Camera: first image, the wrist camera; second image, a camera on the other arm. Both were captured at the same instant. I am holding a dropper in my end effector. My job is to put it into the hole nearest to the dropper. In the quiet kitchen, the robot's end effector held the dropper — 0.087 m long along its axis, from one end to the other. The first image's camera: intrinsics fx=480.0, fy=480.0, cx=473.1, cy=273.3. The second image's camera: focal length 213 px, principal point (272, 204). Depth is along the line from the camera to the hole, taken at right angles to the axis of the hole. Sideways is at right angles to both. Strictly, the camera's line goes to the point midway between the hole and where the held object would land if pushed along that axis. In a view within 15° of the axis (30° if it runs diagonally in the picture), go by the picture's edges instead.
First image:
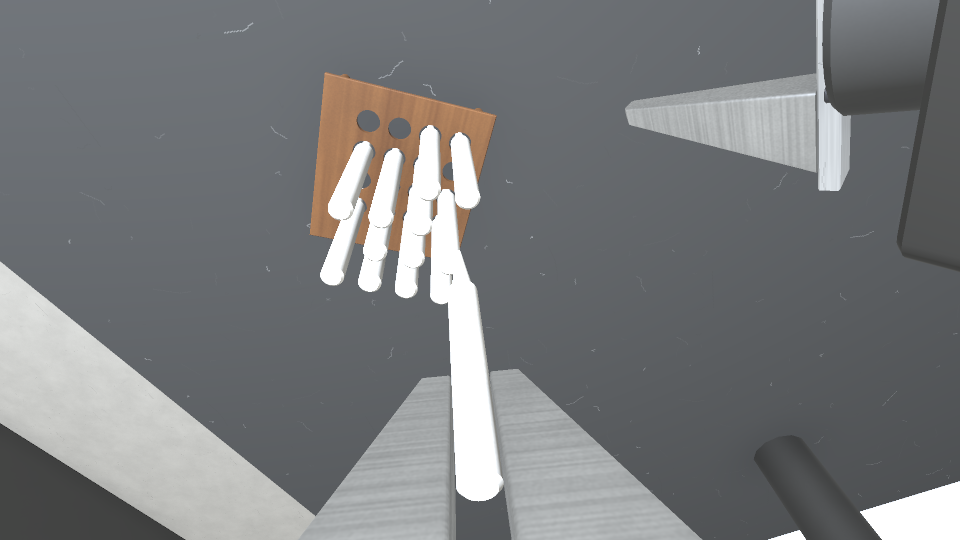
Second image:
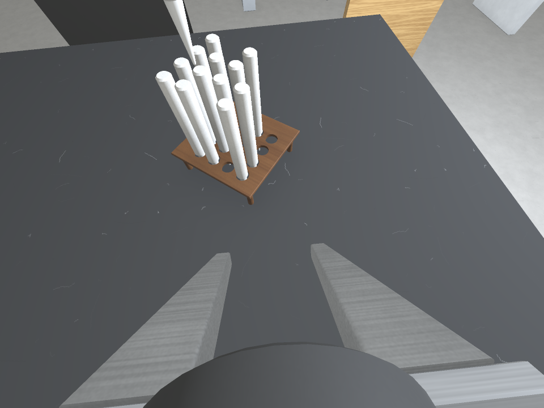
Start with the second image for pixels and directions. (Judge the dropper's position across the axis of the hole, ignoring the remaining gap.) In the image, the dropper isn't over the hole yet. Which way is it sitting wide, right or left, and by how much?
Right, 1 mm

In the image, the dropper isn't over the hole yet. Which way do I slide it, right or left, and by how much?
Left, 1 mm
